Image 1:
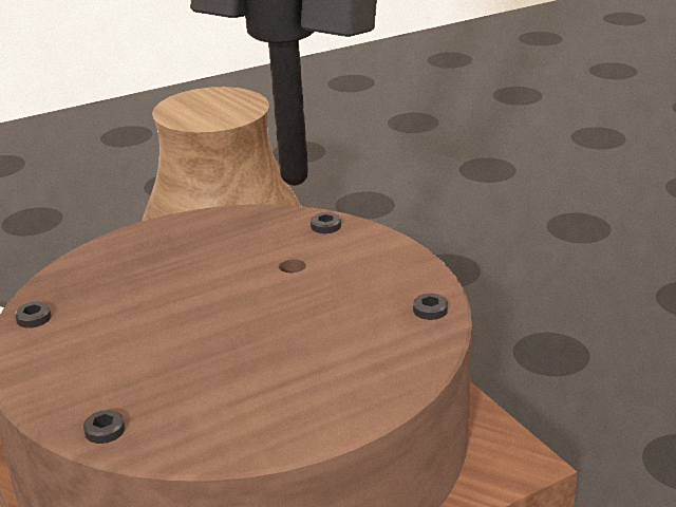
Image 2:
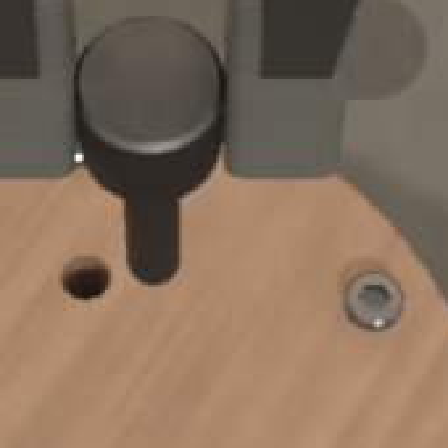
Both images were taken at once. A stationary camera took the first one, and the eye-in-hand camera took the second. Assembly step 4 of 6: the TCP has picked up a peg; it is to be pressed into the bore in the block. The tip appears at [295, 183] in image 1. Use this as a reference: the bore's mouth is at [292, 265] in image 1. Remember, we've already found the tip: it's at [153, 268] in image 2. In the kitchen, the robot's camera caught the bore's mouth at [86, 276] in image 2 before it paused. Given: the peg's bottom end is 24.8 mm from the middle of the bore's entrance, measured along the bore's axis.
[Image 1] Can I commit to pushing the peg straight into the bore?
No. Tilt the peg's tail end 2.9 degrees away from the viewer, pivoting on its tip. Move the peg 1.5 mm to the left and 13.0 mm away from the viewer. Then guide it straight in.
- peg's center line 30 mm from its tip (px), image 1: [282, 25]
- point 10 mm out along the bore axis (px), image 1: [289, 221]
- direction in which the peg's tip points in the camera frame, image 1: [0.05, 0.84, 0.55]
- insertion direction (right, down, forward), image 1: [0.04, 0.86, 0.50]
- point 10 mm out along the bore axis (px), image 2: [80, 238]
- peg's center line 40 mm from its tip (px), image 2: [149, 80]
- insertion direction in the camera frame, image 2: [0.02, 0.43, 0.90]
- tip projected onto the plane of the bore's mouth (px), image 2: [159, 362]
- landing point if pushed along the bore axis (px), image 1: [302, 299]
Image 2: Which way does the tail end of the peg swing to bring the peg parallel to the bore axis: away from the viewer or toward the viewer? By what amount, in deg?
away, 3.0 degrees
